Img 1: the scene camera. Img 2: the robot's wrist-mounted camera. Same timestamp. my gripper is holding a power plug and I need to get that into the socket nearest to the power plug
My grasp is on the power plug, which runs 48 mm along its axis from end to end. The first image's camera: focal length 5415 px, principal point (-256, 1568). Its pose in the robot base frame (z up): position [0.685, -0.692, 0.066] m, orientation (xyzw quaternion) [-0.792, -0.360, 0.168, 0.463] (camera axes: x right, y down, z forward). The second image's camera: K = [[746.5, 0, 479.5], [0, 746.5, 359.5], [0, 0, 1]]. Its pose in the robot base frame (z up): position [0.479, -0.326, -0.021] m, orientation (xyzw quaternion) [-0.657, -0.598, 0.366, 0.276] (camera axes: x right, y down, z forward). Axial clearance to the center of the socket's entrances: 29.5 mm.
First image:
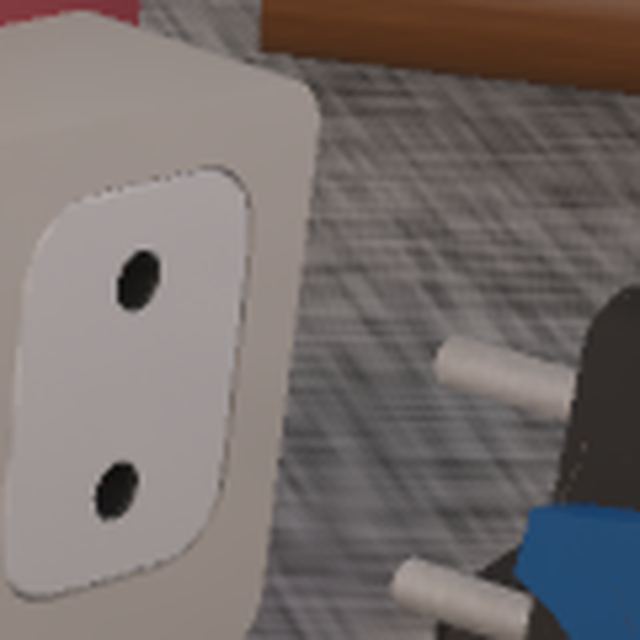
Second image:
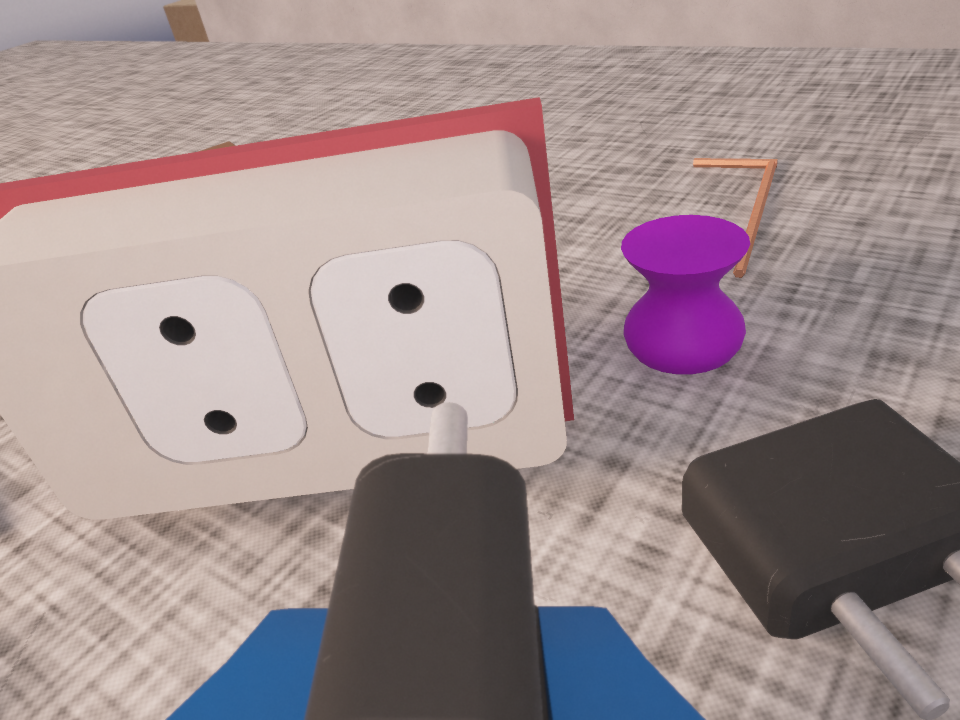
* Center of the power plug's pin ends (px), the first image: (426, 471)
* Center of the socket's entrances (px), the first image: (127, 387)
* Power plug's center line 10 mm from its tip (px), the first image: (516, 500)
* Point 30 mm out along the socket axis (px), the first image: (386, 488)
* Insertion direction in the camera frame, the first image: [-0.68, -0.41, 0.60]
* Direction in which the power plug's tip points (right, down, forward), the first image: [-0.68, -0.37, 0.64]
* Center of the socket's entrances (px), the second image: (418, 349)
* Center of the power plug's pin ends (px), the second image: (450, 474)
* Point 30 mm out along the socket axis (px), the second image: (406, 483)
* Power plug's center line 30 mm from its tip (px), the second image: (438, 688)
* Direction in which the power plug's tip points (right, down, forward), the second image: [0.00, -0.54, 0.84]
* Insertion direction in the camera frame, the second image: [-0.02, -0.58, 0.81]
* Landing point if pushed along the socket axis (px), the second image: (453, 343)
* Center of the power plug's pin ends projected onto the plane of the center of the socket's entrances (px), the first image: (171, 373)
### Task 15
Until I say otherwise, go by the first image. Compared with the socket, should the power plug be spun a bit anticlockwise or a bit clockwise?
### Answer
anticlockwise
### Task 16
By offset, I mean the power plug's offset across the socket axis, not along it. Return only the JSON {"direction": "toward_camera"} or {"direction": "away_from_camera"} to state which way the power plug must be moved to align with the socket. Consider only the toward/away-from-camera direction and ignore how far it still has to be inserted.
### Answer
{"direction": "toward_camera"}
